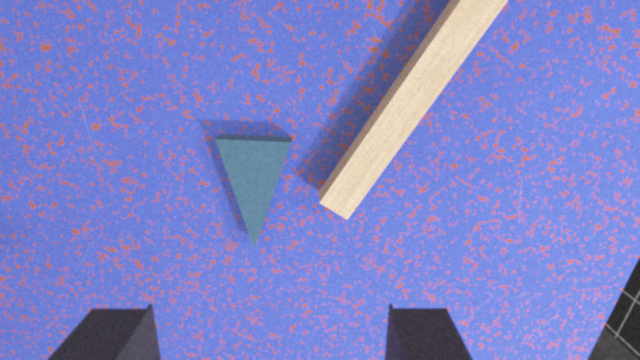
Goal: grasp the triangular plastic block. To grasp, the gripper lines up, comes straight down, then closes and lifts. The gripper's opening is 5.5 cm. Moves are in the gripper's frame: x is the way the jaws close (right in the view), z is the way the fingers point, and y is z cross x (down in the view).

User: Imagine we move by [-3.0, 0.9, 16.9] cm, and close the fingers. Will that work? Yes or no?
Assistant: Yes

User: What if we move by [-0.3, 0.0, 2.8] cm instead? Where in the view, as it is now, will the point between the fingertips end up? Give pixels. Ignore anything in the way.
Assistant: [272, 273]

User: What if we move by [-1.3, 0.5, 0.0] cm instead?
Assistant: [221, 353]
